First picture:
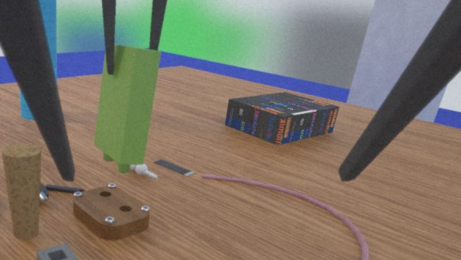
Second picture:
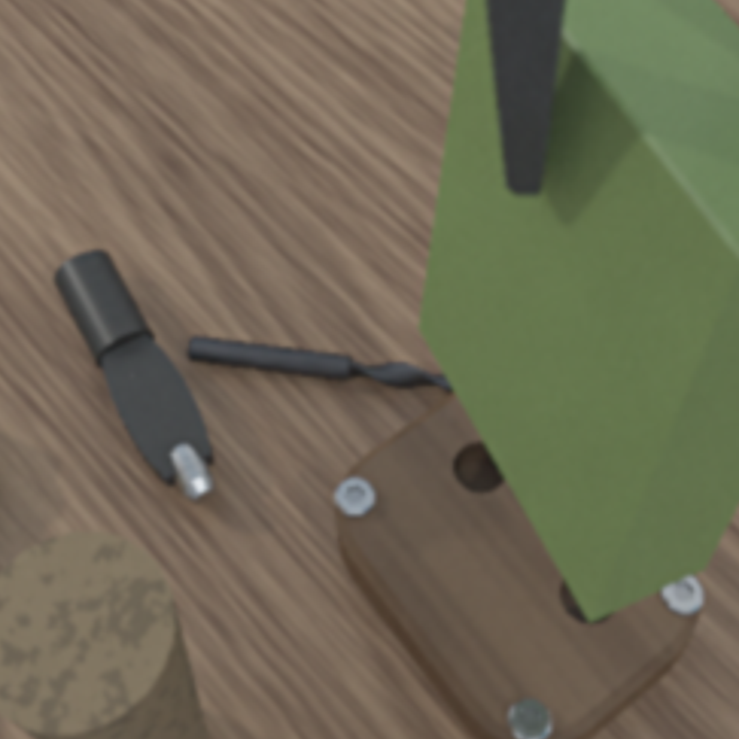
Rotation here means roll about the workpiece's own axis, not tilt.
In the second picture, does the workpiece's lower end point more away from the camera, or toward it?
Away
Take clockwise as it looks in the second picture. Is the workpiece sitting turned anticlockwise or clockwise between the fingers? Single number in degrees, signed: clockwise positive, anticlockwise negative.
-26
